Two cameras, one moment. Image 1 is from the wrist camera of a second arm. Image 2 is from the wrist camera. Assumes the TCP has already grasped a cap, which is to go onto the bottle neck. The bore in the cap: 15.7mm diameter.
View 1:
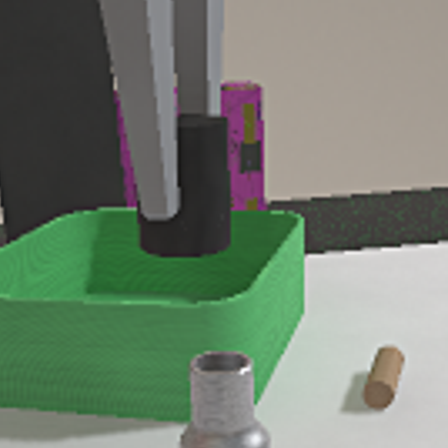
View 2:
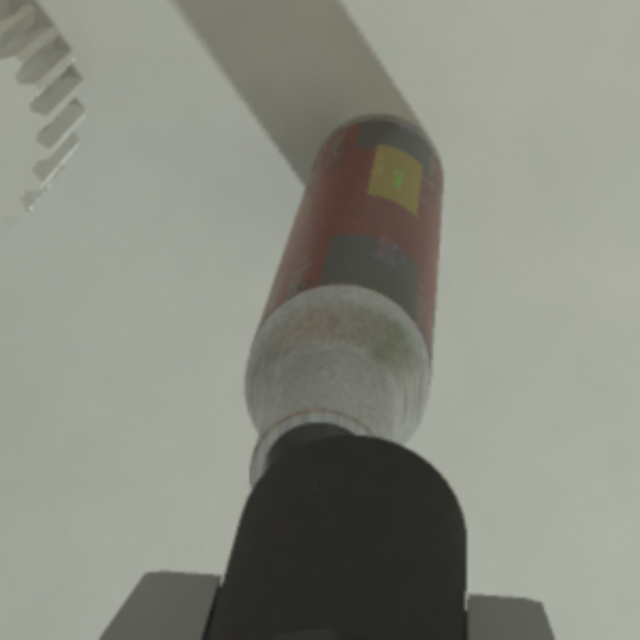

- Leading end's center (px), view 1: (185, 245)
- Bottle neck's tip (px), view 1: (220, 362)
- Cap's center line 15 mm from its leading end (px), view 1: (182, 172)
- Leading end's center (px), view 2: (352, 540)
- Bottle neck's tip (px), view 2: (318, 476)
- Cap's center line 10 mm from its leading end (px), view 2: (341, 617)
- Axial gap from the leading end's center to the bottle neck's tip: 24.3 mm
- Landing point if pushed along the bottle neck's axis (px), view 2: (372, 402)
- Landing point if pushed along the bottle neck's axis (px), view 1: (192, 351)
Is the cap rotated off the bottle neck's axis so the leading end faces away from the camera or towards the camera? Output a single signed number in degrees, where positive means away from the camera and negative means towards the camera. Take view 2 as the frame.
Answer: -2
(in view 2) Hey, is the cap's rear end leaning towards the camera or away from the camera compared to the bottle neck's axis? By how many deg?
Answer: 2 degrees away
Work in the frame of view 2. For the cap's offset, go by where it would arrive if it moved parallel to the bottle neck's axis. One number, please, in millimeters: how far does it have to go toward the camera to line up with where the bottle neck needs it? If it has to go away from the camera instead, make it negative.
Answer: -8.6 mm
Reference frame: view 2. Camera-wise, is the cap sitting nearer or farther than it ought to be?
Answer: nearer
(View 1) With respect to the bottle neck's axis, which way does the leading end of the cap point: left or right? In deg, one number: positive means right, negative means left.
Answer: -2
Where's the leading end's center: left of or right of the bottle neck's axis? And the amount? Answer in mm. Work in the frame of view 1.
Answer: 6.1 mm left
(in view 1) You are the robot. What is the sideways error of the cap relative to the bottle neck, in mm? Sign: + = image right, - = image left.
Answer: -6.1 mm
